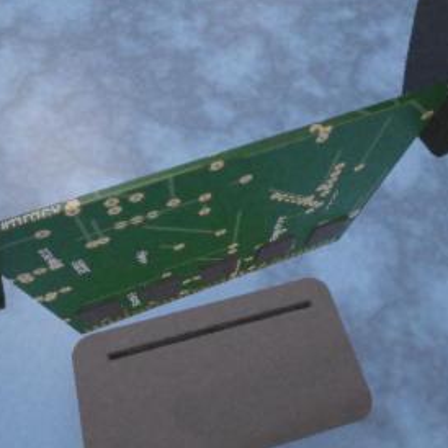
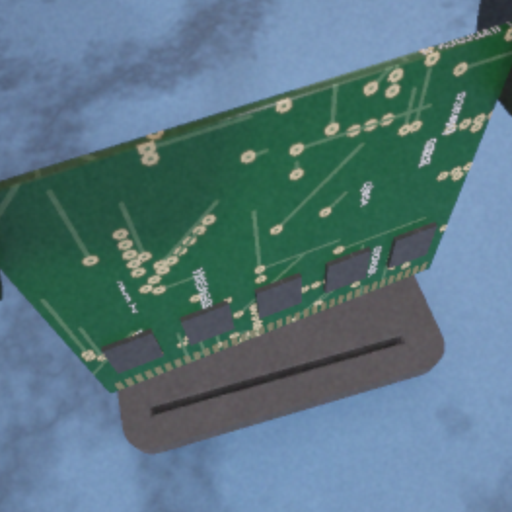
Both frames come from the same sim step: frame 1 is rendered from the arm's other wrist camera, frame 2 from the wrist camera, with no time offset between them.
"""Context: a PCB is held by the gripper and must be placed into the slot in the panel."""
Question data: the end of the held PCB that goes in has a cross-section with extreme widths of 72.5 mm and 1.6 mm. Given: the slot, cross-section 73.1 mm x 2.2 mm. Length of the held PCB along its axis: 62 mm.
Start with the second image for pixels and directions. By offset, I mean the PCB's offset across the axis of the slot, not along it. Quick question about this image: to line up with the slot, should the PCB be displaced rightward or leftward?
It should be displaced rightward.

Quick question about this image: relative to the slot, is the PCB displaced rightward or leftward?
It's displaced leftward.

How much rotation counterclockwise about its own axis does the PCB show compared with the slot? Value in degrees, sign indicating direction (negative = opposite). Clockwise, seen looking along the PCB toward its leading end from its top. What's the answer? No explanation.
6

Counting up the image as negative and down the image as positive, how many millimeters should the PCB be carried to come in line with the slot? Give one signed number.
-1.2 mm

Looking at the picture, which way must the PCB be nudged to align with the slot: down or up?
Up

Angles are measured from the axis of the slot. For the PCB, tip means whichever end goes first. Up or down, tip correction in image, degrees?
Up 4°

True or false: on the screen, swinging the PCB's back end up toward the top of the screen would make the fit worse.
True

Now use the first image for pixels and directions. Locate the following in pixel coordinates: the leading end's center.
(215, 282)

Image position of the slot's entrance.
(212, 329)

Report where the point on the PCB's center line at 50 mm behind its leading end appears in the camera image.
(225, 195)

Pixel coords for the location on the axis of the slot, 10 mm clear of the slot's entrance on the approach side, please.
(212, 321)

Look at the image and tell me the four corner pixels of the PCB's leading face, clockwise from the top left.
(86, 326), (331, 237), (333, 242), (87, 332)

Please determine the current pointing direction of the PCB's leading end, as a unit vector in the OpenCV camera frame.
[-0.05, 0.37, 0.93]

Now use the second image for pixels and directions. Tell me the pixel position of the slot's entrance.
(280, 373)

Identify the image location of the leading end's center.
(277, 324)

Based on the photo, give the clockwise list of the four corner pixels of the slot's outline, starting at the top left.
(154, 405), (397, 336), (400, 343), (155, 413)

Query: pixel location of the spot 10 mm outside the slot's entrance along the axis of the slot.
(280, 363)

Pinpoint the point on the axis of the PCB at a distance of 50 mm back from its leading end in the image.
(267, 171)

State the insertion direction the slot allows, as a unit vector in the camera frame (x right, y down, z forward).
[0.02, 0.51, 0.86]

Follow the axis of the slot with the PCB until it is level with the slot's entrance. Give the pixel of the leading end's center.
(276, 378)

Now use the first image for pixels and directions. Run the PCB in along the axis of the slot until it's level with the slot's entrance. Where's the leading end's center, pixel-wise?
(215, 325)

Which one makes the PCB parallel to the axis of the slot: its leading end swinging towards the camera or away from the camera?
towards

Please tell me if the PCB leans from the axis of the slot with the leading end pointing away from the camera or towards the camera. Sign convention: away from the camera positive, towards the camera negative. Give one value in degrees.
4
